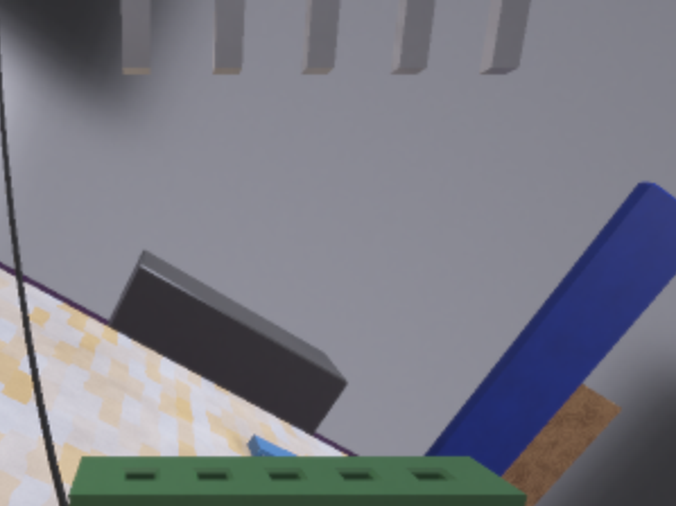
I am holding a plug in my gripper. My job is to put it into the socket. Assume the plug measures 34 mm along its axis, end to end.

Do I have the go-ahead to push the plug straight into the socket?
Yes. It's lined up and straight, so slide it straight in.
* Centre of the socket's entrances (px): [285, 473]
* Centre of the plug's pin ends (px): [317, 70]
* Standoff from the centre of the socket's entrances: 3.72 cm
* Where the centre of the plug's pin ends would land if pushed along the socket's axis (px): [285, 473]
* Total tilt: 0 deg
